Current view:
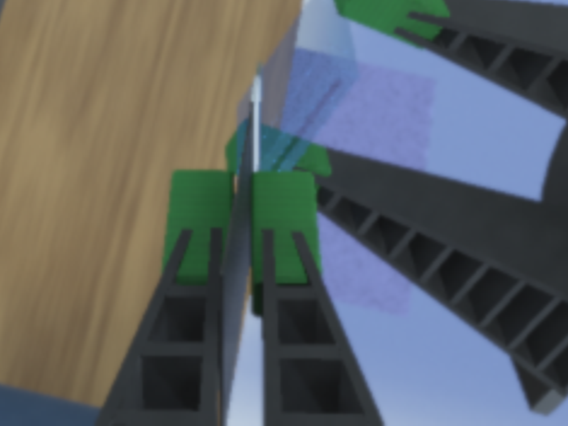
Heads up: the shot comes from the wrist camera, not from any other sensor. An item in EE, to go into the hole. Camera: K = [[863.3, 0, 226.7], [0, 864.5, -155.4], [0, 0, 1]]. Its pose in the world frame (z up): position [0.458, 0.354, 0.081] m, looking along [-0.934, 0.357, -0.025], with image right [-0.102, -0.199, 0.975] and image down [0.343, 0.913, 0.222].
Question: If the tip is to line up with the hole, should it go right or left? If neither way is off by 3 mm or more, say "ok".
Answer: Right

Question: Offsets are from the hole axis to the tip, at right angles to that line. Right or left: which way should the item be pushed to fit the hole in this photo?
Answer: It should be pushed to the right.

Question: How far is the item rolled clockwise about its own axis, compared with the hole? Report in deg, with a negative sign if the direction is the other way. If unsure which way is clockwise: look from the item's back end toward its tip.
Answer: -28

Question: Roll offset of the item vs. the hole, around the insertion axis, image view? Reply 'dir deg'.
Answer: ccw 28

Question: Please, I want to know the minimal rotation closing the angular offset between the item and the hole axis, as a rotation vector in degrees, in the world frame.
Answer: [0, -7, 2]

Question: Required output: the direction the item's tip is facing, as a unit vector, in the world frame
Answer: [-1.00, 0.01, 0.04]

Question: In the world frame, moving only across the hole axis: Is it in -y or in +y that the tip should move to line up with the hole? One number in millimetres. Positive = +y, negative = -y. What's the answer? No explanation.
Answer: 2.2

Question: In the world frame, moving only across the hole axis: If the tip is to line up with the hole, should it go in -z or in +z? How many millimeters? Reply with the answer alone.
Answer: +z, 6.6 mm

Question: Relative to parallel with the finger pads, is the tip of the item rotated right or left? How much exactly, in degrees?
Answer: Right, 7°

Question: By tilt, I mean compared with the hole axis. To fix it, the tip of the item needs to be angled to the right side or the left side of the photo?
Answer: It needs to be angled to the left side.

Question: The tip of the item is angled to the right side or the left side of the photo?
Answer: It is angled to the right side.

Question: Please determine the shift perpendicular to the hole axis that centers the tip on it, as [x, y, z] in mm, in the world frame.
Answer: [-0.7, 2.2, 6.6]

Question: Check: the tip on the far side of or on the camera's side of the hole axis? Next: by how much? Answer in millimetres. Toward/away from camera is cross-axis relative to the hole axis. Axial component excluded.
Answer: Camera's side, 3.9 mm

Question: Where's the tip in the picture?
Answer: [258, 134]

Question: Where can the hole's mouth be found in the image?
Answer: [295, 140]

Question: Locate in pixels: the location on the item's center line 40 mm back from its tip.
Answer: [222, 360]

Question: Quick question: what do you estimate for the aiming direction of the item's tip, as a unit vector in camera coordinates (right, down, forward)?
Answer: [0.14, -0.32, 0.94]

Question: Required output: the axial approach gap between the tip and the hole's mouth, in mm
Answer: 2.7 mm

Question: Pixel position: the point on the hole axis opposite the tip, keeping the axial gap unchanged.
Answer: [296, 152]

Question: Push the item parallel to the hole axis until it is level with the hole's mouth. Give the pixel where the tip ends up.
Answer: [258, 122]
